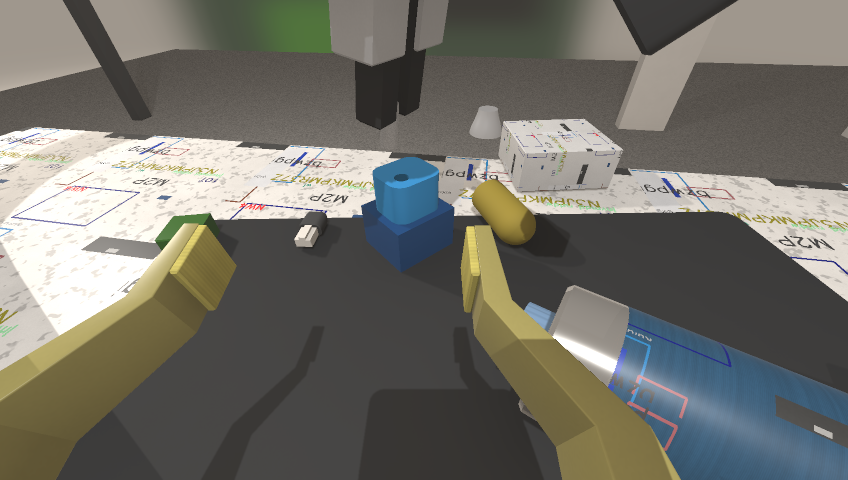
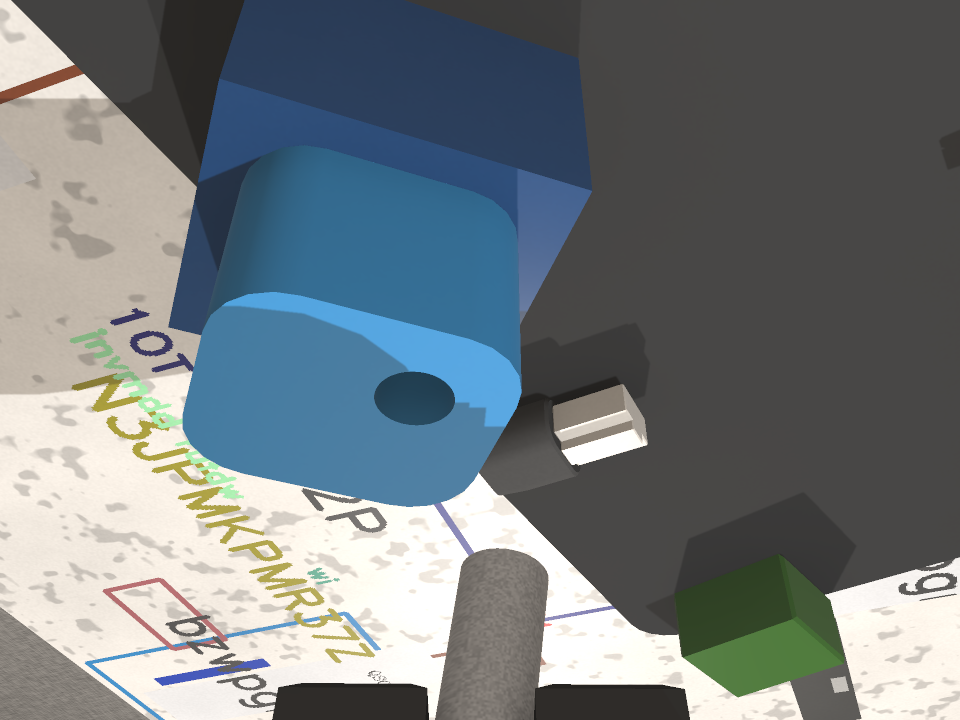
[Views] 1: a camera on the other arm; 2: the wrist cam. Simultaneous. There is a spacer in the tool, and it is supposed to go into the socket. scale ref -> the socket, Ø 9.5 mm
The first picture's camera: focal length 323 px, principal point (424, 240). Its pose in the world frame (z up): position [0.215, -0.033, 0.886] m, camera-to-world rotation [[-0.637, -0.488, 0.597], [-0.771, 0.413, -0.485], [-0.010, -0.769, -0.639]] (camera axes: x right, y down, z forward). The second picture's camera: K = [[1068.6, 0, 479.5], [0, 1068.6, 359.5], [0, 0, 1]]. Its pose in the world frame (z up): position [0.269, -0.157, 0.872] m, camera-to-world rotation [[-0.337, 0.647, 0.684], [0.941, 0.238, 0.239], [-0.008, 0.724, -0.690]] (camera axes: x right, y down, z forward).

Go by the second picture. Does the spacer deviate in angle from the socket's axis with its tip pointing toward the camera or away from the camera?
away
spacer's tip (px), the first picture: (388, 146)
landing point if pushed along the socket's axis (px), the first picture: (392, 185)
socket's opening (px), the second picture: (414, 399)
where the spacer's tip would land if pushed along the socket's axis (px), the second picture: (503, 399)
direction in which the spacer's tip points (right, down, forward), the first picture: [-0.10, 0.81, 0.58]
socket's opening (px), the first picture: (401, 177)
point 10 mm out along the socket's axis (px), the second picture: (410, 467)
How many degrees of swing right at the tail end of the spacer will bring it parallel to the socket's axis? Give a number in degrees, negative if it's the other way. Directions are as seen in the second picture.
6.9
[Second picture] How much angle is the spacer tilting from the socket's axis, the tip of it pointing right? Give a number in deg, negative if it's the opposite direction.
6.9
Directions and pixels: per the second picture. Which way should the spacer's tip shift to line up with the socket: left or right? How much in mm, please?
left, 10.3 mm
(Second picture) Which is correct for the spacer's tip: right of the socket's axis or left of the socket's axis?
right
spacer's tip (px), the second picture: (504, 575)
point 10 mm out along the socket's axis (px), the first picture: (400, 162)
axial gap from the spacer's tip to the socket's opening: 23.8 mm
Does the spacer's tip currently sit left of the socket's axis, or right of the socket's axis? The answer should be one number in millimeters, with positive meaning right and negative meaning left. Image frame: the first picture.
-6.1
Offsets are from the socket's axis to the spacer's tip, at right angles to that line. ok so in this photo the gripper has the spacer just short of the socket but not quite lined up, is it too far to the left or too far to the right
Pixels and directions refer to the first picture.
too far to the left
